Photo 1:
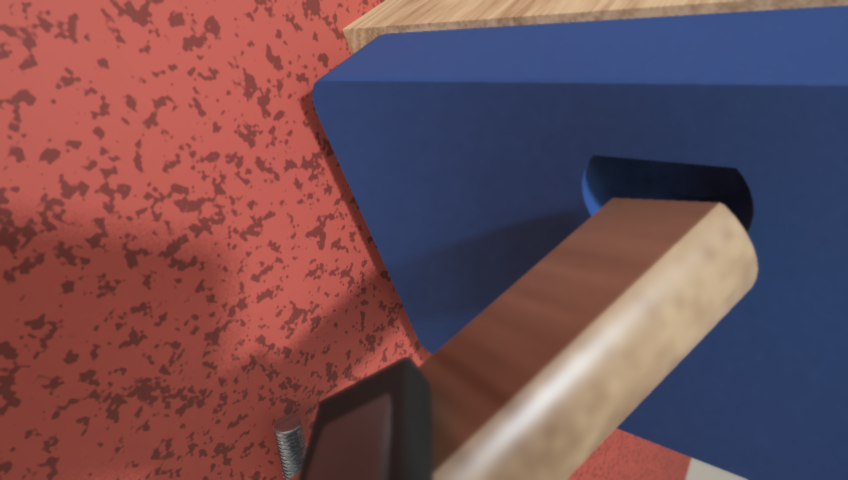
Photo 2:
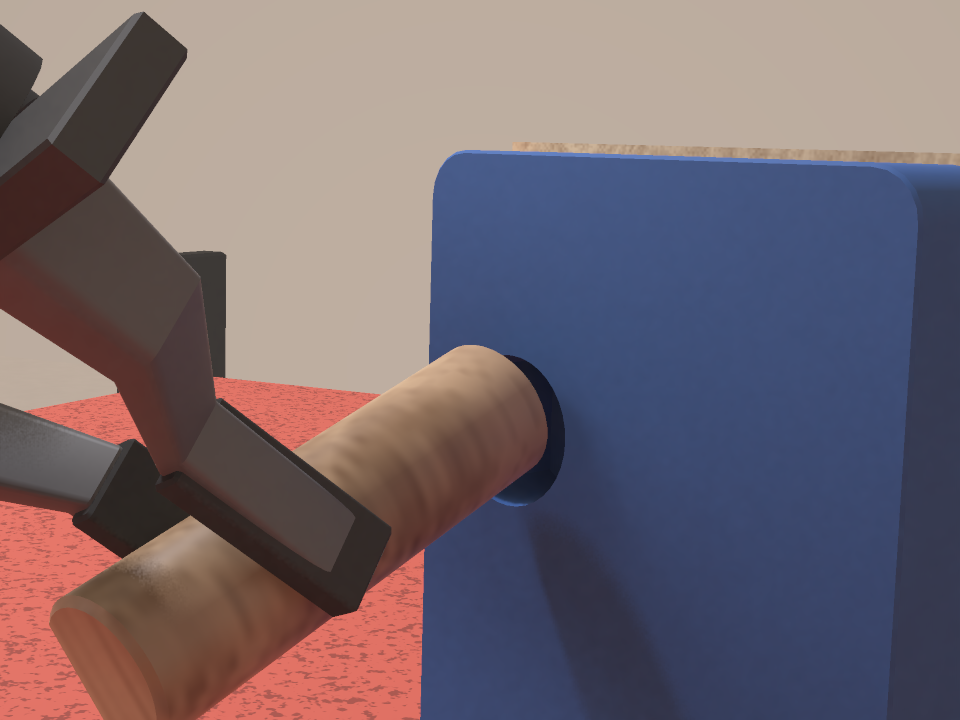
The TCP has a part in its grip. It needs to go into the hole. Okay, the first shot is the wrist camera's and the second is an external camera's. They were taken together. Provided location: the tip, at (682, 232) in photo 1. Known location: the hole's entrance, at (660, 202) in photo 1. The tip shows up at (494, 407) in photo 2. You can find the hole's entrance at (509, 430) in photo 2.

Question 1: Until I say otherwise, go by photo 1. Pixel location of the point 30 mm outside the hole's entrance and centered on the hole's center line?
(572, 368)

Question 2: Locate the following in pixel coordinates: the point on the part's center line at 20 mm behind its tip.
(577, 330)

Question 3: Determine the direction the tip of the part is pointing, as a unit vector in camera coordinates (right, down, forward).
[0.76, -0.60, 0.26]

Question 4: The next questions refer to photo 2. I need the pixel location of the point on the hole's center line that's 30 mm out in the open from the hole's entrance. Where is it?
(353, 453)

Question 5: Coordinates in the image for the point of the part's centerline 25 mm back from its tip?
(380, 486)

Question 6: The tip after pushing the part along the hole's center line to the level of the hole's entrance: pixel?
(514, 404)

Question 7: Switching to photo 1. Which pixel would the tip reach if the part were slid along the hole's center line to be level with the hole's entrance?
(691, 212)

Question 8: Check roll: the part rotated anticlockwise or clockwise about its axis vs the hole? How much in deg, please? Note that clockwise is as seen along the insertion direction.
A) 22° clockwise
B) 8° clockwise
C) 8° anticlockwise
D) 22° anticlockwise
D

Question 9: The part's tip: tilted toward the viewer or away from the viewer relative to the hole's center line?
Toward

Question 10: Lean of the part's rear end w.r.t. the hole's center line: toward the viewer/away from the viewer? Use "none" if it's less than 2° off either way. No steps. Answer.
Away

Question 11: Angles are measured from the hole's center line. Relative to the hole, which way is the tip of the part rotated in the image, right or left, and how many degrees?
Right, 17 degrees

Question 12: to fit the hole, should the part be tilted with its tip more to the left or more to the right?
left
